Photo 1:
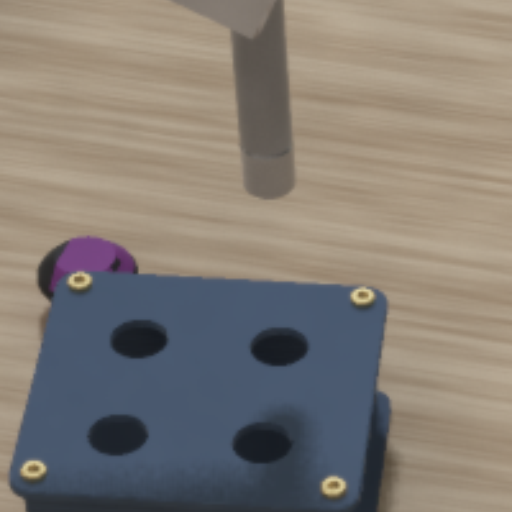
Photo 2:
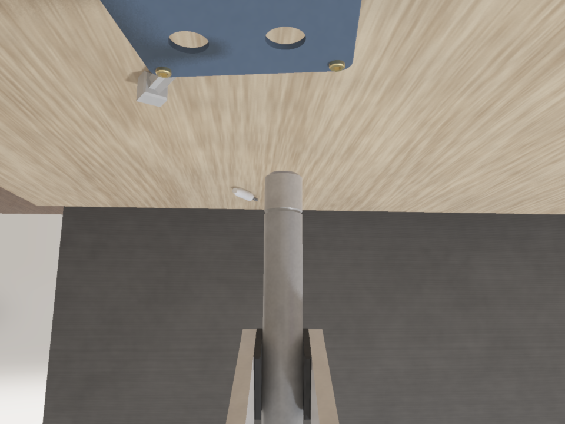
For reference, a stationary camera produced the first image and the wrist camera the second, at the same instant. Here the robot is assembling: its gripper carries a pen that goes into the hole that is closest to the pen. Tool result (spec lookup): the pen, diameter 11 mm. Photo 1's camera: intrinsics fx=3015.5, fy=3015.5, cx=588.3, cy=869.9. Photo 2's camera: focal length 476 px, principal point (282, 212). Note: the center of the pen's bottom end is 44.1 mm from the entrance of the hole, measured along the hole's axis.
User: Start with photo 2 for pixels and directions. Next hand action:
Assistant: It's lined up and straight, so push it straight in.
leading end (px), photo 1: (269, 185)
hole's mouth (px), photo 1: (279, 346)
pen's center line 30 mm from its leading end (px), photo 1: (260, 65)
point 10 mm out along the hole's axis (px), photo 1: (276, 311)
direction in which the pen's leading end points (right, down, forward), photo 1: [-0.02, 0.63, 0.78]
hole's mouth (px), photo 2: (285, 38)
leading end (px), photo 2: (283, 175)
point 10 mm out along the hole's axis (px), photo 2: (285, 68)
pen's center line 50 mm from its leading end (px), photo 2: (282, 351)
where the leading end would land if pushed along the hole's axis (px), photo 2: (283, 39)
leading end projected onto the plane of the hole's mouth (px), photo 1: (281, 348)

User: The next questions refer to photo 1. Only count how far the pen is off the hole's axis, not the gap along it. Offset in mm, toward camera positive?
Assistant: 1 mm

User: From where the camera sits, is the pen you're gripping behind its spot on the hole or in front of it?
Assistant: In front
